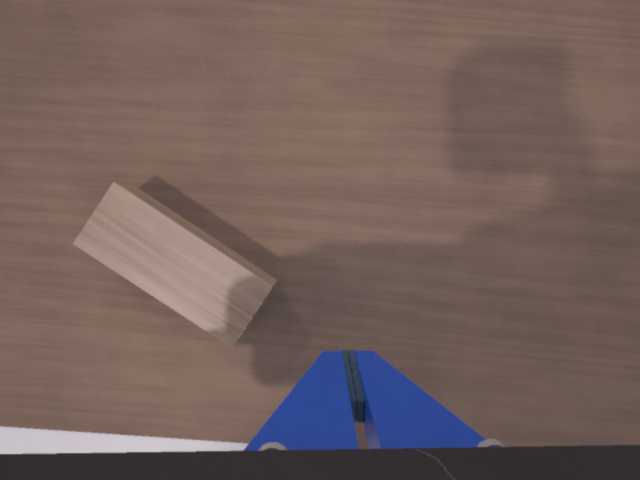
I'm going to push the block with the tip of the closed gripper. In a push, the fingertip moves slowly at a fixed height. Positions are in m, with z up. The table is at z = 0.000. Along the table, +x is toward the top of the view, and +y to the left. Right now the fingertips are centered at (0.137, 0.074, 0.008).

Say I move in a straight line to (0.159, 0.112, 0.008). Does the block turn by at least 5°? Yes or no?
No

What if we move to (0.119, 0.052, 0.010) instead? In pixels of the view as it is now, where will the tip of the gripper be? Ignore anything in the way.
(413, 412)

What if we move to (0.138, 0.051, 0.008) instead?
(415, 355)

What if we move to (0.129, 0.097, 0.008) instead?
(278, 380)

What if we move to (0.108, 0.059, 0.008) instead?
(392, 443)
